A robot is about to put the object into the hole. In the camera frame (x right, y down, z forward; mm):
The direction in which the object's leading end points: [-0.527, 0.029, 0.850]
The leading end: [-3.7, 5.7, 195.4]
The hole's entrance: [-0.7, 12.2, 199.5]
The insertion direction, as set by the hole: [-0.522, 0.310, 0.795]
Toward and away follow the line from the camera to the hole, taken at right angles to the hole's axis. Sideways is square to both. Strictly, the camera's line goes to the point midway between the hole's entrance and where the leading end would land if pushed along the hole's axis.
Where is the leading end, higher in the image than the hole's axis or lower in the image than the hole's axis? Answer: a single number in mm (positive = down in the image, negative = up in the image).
-7.0
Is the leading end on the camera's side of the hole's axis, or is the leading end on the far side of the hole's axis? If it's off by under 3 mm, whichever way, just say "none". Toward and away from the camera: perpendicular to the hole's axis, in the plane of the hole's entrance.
none
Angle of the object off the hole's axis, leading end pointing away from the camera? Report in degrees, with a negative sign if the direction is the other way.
8
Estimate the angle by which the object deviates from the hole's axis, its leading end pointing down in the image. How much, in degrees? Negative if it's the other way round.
-15
